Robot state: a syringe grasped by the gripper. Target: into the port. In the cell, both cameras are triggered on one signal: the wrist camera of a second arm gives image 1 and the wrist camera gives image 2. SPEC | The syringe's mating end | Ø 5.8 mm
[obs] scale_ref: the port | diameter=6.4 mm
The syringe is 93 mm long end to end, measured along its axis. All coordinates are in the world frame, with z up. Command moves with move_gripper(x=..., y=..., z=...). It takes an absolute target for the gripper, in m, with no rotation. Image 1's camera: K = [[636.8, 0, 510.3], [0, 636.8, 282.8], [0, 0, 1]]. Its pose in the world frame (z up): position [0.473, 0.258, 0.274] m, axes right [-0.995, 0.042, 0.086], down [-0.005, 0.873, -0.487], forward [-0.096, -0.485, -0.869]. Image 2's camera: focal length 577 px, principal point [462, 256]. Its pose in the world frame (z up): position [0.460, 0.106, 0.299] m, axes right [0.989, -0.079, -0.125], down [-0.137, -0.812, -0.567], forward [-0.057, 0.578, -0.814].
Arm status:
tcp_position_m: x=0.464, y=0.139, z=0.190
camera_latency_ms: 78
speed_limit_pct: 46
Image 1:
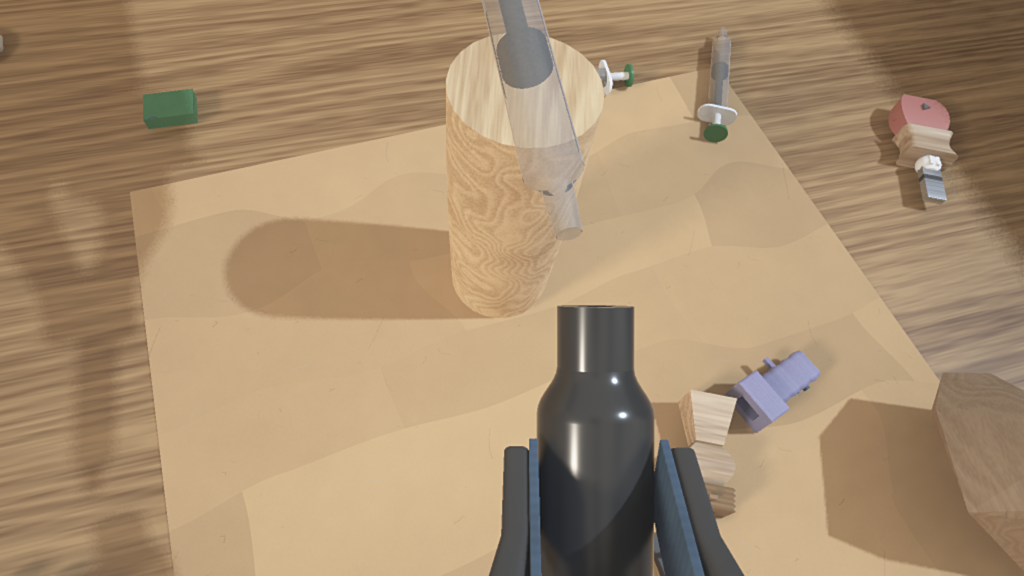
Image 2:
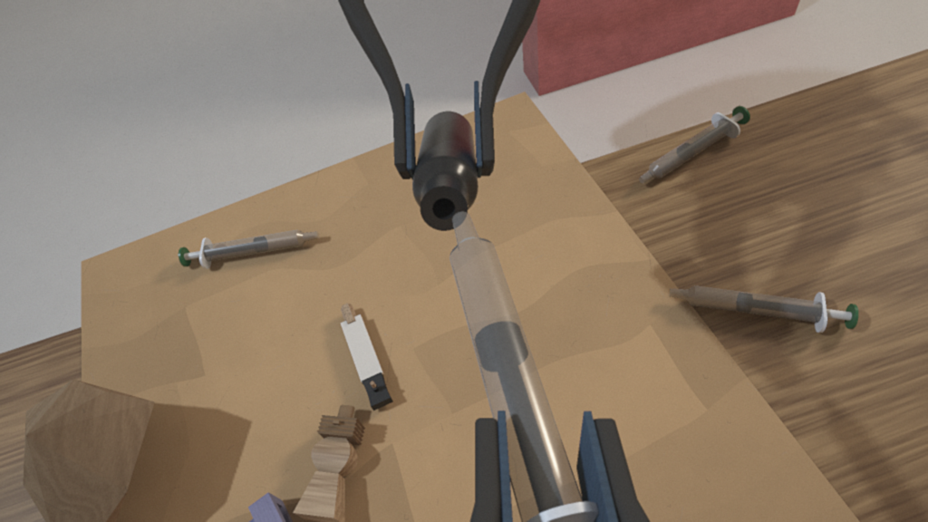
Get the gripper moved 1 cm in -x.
move_gripper(x=0.454, y=0.139, z=0.190)

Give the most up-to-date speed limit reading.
46%
